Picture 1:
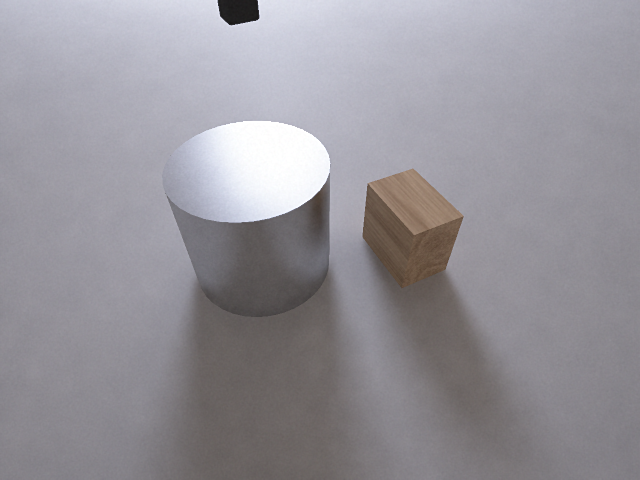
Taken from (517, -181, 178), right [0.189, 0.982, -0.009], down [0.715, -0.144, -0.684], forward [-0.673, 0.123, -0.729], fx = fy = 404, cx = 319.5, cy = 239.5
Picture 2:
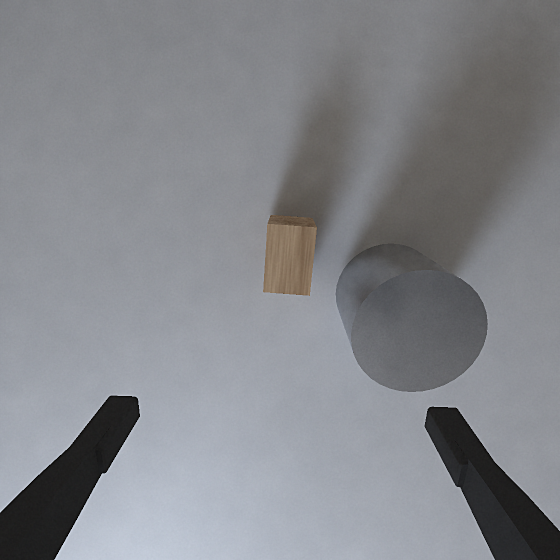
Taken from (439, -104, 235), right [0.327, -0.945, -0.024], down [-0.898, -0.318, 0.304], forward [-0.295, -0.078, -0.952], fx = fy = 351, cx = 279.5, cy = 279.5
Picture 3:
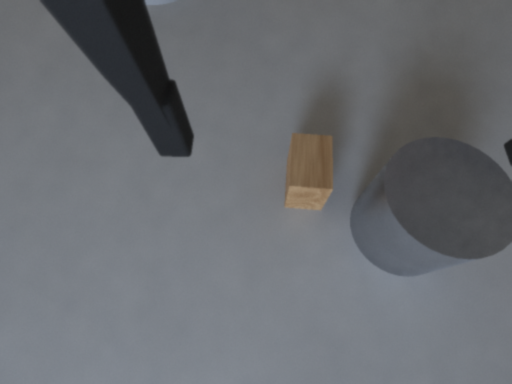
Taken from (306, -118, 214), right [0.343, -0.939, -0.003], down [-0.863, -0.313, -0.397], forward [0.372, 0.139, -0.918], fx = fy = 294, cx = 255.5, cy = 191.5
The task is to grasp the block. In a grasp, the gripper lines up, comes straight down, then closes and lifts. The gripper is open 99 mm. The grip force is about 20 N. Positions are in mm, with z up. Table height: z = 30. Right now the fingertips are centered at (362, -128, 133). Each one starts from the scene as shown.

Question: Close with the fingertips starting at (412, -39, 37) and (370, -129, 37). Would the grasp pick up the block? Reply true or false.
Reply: false

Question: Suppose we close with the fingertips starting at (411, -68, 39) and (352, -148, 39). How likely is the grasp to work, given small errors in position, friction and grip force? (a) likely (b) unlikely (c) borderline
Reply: b

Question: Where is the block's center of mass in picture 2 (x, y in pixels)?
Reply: (289, 252)

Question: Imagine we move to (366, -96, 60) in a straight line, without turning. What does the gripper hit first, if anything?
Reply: The steel cylinder
